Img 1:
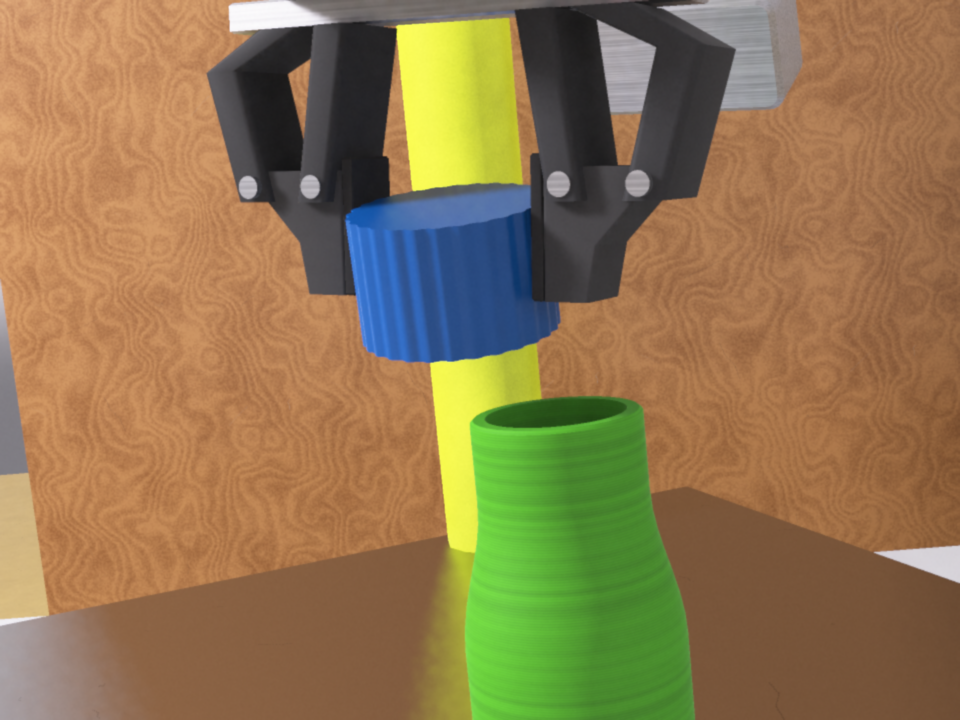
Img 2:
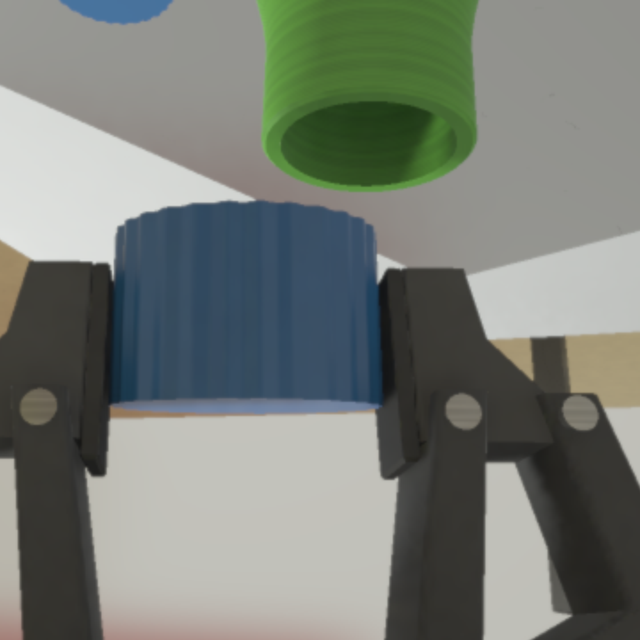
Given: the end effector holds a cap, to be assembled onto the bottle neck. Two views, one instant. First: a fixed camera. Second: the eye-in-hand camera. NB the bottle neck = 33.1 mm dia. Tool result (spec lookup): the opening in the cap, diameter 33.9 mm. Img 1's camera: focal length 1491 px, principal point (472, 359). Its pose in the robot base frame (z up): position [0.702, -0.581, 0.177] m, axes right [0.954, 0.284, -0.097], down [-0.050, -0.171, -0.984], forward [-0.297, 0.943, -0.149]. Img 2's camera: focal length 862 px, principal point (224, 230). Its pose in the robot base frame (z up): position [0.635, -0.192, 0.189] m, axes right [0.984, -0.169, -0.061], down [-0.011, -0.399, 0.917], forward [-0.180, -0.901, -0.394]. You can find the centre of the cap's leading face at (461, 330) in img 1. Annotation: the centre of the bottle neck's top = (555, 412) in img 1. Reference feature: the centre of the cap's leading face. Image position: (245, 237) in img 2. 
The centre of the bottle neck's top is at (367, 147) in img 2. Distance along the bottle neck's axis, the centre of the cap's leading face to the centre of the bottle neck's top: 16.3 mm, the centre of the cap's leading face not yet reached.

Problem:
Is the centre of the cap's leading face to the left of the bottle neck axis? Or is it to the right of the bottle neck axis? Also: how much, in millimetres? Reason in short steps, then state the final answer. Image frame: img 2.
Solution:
Leading end at (245, 237), bottle neck at (367, 147)
Gap along the axis ≈ 16.3 mm
Pushed straight on, it lands at (250, 141)
Its miss has a component of 116.9 px left
Scale that way ≈ 6.44 px/mm
Offset = 116.9 / 6.44 = 18.2 mm
=> 18.2 mm left
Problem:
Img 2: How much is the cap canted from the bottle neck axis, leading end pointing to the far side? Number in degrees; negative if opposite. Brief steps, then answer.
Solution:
If it were straight, the cap would be seen about 67° from end-on
It's seen about 76° from end-on
Its rear end leans 76 - 67 = 9° to the far side, so its leading end points to the near side
=> -9
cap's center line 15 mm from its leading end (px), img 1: (452, 255)
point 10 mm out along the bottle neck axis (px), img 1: (550, 360)
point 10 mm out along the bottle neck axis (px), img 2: (367, 205)
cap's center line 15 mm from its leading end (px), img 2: (245, 337)
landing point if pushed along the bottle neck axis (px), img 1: (469, 413)
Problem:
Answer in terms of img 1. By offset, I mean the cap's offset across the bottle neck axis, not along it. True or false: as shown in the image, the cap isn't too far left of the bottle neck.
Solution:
False
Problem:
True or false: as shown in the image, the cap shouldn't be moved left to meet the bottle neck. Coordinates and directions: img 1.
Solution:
True
